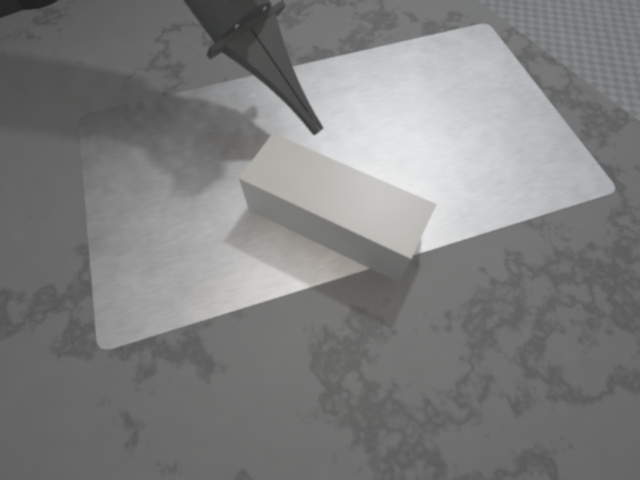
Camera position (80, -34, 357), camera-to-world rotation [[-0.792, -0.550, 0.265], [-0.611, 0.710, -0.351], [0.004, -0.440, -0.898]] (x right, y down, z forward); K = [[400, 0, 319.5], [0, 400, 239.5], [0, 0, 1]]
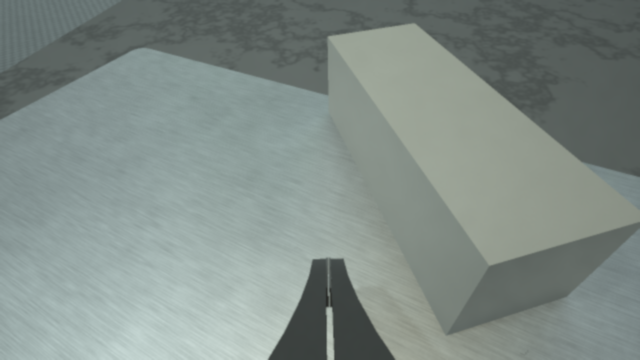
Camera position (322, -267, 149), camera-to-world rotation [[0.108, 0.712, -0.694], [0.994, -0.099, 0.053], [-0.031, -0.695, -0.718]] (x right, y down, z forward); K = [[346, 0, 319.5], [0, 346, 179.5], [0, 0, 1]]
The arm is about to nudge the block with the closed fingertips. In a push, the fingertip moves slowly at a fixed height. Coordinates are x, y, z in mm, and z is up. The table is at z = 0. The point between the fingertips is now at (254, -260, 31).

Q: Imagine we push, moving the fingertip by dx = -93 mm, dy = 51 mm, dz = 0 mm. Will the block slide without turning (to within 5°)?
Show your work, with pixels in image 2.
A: The push goes from (328, 265) to (395, 113).
In image 2, it goes mostly up.
The center of mass is at (426, 144). Projected to the push's height, it's at (427, 140).
The push's line passes left of the center of mass.
Pushing up, left of the center of mass, turns it clockwise.
Answer: No
